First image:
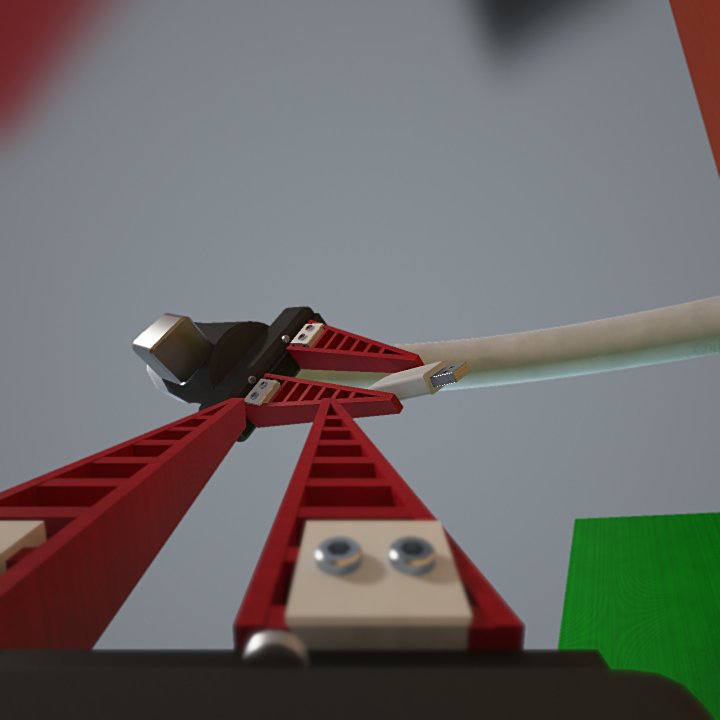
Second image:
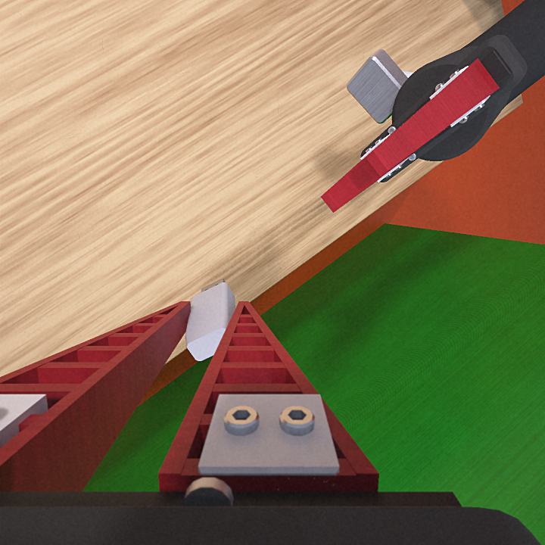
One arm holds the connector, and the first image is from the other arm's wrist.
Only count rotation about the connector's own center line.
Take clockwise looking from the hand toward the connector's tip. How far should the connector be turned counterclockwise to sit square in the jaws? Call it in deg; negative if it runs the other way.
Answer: -25
